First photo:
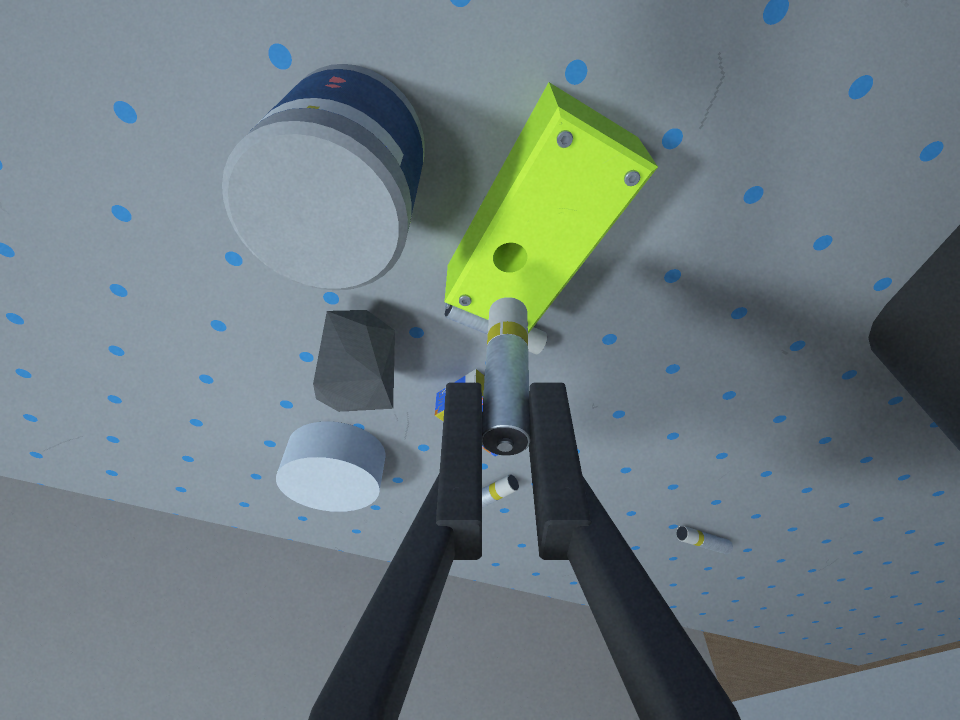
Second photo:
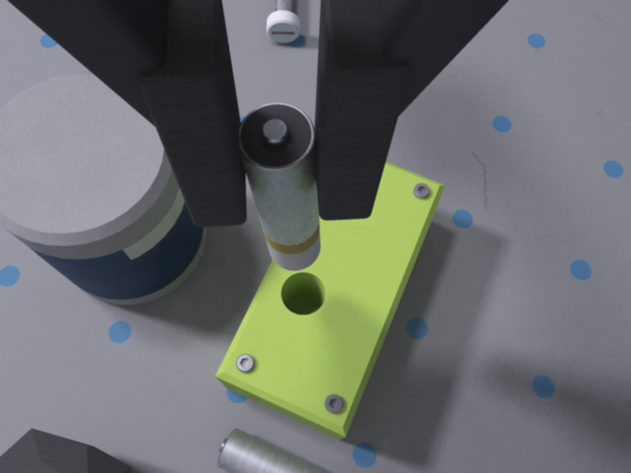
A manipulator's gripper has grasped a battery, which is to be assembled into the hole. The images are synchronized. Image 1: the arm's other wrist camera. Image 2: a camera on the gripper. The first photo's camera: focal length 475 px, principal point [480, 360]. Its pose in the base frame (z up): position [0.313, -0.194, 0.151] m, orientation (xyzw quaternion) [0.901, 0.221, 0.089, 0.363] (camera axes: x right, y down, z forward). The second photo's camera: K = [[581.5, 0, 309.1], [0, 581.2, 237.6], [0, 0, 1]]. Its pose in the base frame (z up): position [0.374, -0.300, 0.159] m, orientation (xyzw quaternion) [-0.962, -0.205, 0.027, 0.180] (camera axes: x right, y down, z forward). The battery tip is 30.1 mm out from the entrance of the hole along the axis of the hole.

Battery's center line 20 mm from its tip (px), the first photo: [507, 362]

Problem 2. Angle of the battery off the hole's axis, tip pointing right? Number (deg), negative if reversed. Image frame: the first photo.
3

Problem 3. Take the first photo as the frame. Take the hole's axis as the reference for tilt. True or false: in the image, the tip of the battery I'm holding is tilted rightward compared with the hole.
True
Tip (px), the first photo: [508, 311]
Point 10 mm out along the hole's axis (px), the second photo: [303, 281]
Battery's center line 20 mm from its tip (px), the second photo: [288, 207]

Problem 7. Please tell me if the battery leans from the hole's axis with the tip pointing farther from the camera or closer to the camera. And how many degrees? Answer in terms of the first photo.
0°
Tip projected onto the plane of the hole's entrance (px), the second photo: [295, 287]
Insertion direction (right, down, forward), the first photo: [0.00, -0.69, 0.72]

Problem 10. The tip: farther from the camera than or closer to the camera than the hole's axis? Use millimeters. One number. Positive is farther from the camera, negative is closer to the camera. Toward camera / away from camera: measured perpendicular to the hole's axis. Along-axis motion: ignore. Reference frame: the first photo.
-2

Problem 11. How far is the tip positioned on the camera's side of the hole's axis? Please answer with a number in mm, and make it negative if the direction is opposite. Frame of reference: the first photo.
2
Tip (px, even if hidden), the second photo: [294, 246]

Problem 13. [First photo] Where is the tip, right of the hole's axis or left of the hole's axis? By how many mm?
2 mm left

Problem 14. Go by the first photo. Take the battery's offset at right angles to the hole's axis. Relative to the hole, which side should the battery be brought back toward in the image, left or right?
Right
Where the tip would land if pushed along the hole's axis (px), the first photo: [504, 253]
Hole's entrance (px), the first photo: [510, 257]
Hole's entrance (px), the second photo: [303, 293]

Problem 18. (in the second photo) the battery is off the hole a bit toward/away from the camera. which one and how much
away, 1 mm

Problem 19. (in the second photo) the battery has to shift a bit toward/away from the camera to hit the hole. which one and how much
toward, 1 mm
